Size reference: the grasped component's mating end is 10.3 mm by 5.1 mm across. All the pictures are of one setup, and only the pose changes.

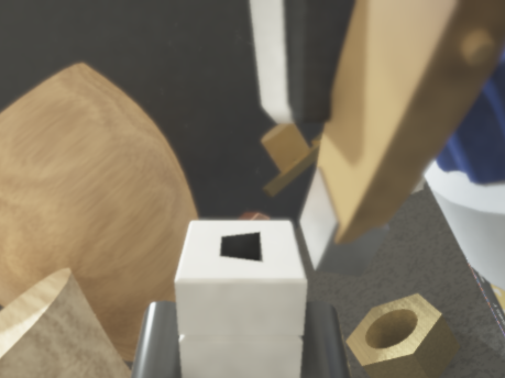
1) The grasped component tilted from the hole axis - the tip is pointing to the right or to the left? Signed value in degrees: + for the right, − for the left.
-8
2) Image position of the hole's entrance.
[240, 245]
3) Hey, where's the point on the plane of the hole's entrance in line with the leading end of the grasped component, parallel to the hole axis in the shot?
[324, 266]

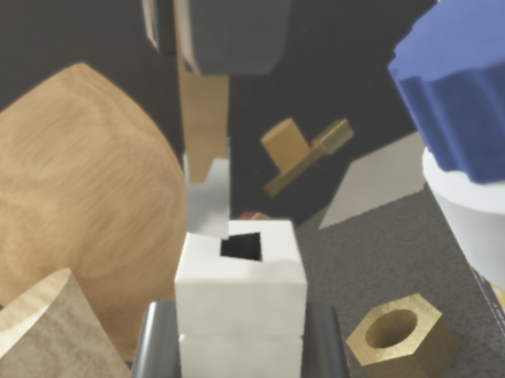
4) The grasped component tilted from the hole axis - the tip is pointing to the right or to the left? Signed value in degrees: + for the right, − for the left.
-1
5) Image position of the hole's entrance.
[240, 245]
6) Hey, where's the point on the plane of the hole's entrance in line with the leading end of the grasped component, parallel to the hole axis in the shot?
[210, 246]

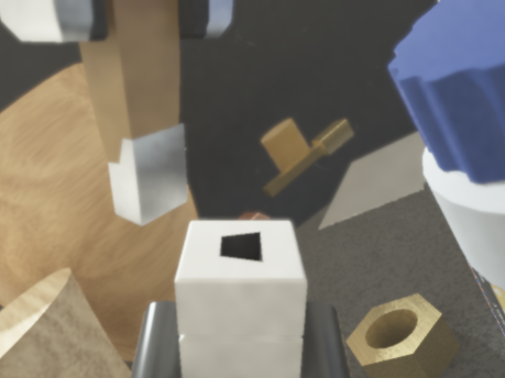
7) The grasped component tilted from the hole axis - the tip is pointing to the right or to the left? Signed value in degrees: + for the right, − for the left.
0
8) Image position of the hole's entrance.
[240, 245]
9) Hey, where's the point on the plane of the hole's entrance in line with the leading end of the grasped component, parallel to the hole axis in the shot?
[153, 248]

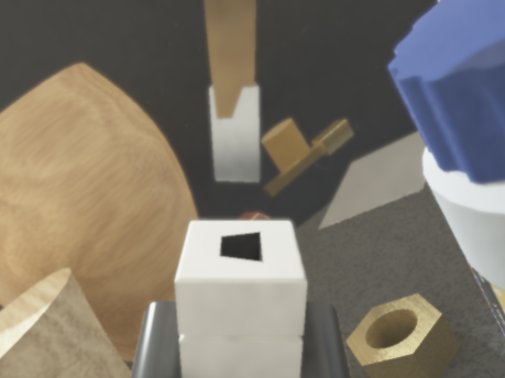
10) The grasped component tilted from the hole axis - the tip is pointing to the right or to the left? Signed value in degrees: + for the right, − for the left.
2
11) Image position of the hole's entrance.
[240, 245]
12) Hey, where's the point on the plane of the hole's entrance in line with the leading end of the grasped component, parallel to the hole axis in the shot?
[237, 249]

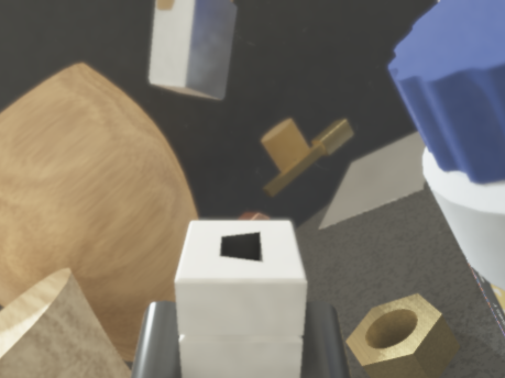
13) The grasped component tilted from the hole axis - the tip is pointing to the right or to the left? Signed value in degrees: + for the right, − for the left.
-10
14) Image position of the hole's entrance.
[240, 245]
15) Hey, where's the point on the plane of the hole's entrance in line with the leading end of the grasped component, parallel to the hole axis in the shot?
[193, 252]

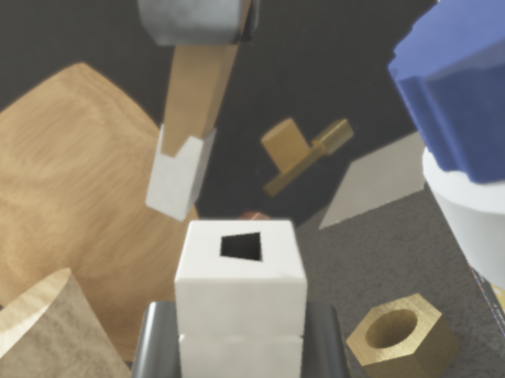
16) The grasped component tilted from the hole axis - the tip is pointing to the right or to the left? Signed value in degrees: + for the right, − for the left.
-17
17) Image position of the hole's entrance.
[240, 245]
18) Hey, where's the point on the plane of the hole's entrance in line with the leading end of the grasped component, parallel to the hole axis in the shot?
[174, 246]

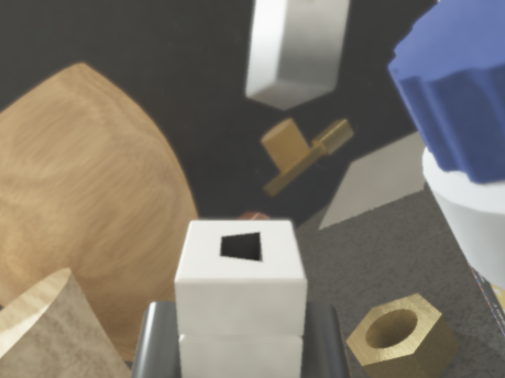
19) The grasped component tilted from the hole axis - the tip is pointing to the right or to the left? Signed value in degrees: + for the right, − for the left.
-7
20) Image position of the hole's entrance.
[240, 245]
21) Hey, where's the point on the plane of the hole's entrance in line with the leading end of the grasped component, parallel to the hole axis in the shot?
[275, 280]

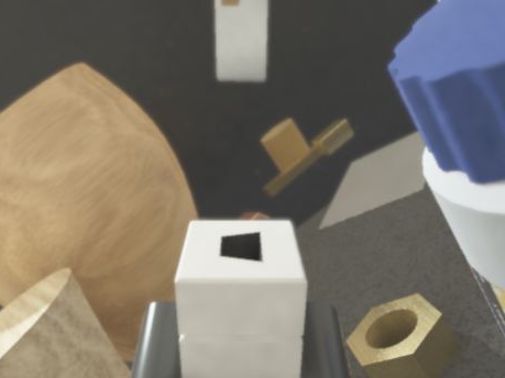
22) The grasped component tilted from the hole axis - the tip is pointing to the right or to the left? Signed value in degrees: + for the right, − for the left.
0
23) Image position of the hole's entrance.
[240, 245]
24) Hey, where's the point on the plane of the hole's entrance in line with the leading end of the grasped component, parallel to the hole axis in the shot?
[240, 245]
